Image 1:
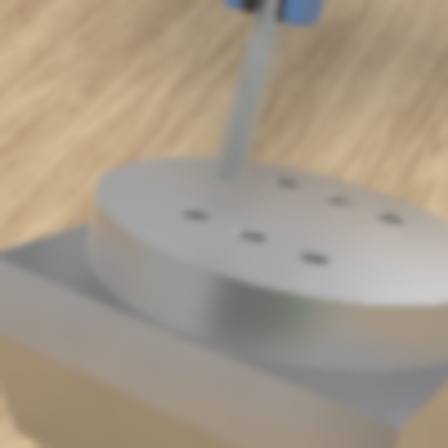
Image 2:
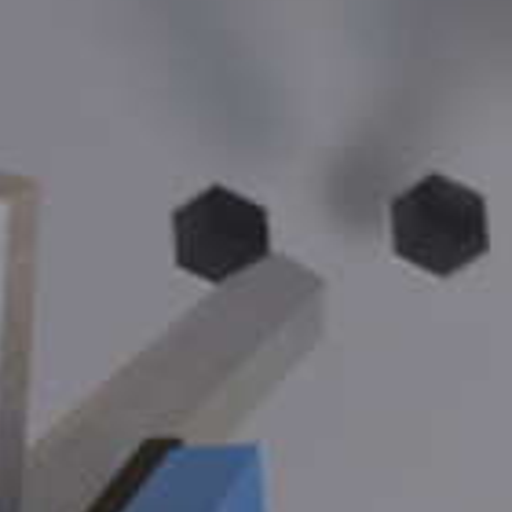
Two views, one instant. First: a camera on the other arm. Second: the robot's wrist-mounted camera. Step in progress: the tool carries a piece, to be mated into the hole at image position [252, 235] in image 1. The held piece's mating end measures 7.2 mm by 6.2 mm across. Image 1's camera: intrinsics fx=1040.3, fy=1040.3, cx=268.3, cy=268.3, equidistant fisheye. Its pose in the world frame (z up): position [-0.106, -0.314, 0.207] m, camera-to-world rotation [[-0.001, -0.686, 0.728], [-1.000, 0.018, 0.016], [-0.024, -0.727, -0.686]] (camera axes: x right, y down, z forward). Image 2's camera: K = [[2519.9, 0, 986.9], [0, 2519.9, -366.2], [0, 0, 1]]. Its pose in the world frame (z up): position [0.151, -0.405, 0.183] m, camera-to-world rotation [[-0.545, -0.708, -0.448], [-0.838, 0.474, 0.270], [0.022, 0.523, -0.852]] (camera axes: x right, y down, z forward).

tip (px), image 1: (228, 178)
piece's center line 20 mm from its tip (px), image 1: (251, 90)
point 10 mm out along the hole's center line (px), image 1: (261, 192)
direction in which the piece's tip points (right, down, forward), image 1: [-0.26, 0.93, 0.26]
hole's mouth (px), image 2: (437, 227)
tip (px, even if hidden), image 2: (277, 304)
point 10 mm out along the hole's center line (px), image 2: (403, 277)
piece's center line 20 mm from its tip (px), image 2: (182, 396)
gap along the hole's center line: 10.8 mm
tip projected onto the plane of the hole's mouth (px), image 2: (322, 248)
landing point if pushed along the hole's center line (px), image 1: (219, 224)

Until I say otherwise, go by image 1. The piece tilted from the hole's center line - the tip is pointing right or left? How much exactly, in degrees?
4° left

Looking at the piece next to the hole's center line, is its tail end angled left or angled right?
right

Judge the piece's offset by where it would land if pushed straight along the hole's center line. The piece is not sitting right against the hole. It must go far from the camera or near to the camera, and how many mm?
Near to the camera, by 2.6 mm.

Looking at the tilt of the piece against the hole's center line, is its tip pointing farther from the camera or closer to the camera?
closer

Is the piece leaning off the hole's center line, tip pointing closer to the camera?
yes

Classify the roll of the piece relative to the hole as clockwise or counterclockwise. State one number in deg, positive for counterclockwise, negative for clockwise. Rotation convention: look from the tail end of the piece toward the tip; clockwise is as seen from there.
-6

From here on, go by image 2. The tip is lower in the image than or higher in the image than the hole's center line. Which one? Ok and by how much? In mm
1.5 mm lower

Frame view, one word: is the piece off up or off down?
down
